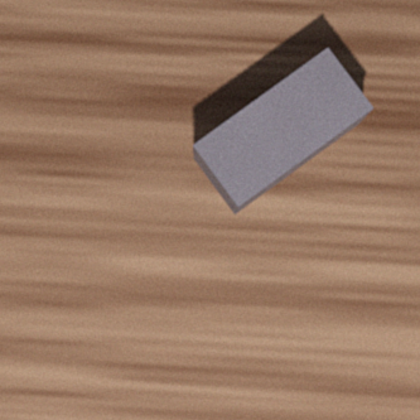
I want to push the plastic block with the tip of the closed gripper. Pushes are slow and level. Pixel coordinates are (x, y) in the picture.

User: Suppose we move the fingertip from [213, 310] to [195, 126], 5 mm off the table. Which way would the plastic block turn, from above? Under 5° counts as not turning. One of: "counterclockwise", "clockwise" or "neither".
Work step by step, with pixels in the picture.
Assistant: In the picture, it goes mostly up.
The center of mass is at [279, 134]. Projected to the push's height, it's at [277, 139].
The push's line passes left of the center of mass.
Pushing up, left of the center of mass, turns it clockwise.
Answer: clockwise
